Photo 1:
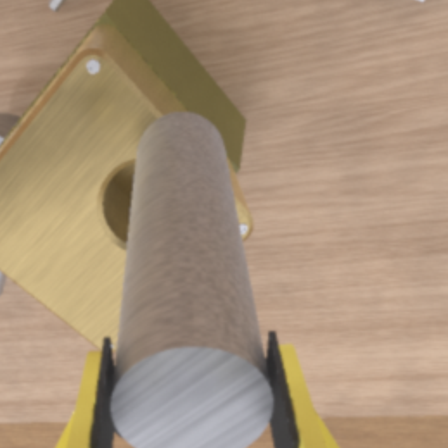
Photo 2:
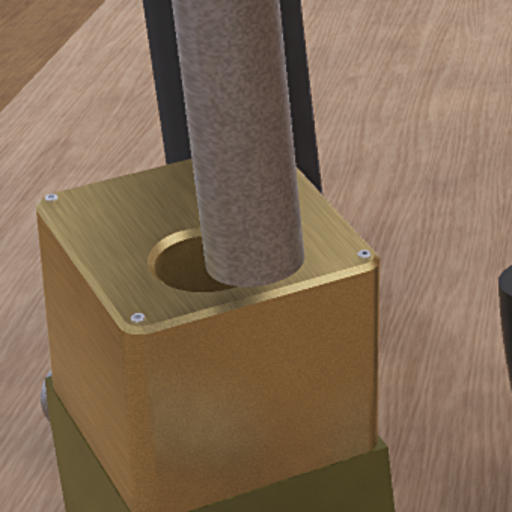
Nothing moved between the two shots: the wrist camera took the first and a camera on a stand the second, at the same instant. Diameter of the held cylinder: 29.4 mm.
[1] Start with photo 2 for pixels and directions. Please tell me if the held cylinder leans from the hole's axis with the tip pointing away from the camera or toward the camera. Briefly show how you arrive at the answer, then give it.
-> Tip at x=255, y=260
50 mm back along its center line: x=238, y=110
If it were straight, that would be at x=251, y=114
The difference has a component of 5.1 px away from the camera
At about 1.74 px/mm, that's 5.1 / 1.74 = 2.9 mm
Its rear end leans asin(2.9 / 50) = 3° that way, so its tip points toward the camera
So: toward
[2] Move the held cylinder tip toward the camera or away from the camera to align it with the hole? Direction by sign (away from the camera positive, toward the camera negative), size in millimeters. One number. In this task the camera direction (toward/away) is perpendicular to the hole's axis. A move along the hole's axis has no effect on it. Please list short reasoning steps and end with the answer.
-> Photo 2: tip at x=255, y=260, hole at x=206, y=258
Photo 1: tip at x=180, y=159, hole at x=145, y=209
Let g be the gap along the axis, d the offset away from photo 2's camera, and s the offset to the right in photo 2
s ≈ 14.5 mm
In photo 2 it looks -1.2 mm out along the axis: 0.83 g + 0.55 d - 0.01 s = -1.2
In photo 1 it looks 11.6 mm across the axis (right is positive): -0.92 d - 0.38 s = 11.6
Solving: g = 11.1 mm, d = -18.6 mm
So: 18.6
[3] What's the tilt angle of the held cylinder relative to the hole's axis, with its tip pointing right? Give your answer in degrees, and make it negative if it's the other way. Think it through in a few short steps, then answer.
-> Tip at x=255, y=260
50 mm back along its center line: x=238, y=110
If it were straight, that would be at x=251, y=114
The difference has a component of 12.8 px left
At about 3.54 px/mm, that's 12.8 / 3.54 = 3.6 mm
Its rear end leans asin(3.6 / 50) = 4° that way, so its tip points right
So: 4
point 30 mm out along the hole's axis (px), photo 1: x=145, y=241
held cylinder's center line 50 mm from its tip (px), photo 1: x=183, y=230
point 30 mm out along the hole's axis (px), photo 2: x=203, y=175
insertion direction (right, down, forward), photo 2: [-0.03, 0.85, 0.53]
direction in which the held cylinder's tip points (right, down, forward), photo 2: [0.05, 0.87, 0.48]
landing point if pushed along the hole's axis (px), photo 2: x=256, y=291
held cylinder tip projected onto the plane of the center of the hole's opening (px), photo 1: x=179, y=150
